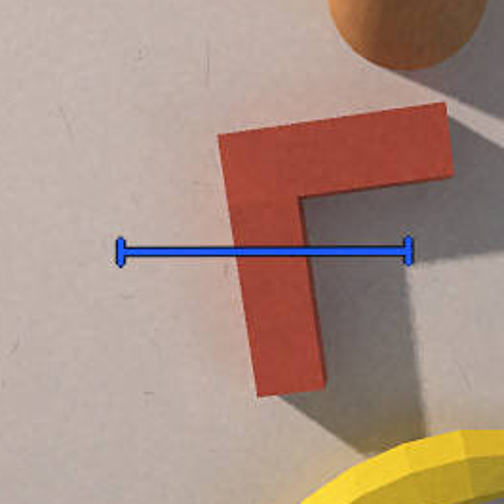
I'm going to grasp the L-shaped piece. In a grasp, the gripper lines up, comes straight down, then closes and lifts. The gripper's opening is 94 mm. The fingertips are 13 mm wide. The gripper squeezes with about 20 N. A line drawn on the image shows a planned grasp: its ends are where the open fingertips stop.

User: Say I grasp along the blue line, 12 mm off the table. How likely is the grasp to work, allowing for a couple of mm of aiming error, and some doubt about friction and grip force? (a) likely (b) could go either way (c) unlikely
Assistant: a
